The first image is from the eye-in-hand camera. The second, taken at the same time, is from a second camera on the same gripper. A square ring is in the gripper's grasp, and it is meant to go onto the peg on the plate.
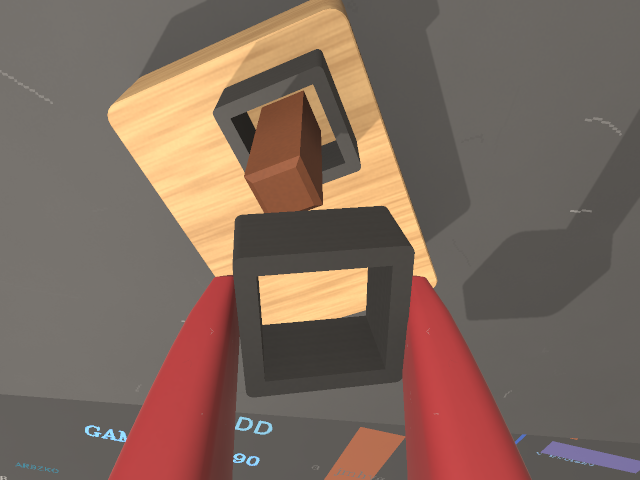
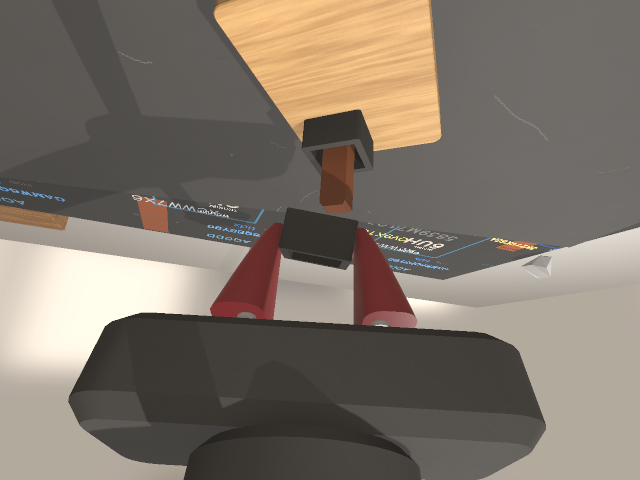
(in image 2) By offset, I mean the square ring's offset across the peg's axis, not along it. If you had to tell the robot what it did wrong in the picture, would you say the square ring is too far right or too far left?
I'd say it's too far left.
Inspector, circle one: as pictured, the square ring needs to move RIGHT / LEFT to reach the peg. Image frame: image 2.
Right
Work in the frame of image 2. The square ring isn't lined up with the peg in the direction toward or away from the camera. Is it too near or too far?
Too near
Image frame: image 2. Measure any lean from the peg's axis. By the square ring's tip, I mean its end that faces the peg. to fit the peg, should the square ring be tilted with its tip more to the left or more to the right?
left
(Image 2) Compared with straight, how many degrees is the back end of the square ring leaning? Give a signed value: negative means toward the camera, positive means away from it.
+7°
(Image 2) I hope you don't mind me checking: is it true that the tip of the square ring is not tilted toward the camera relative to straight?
No
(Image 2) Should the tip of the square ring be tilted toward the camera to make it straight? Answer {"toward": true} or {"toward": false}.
{"toward": false}
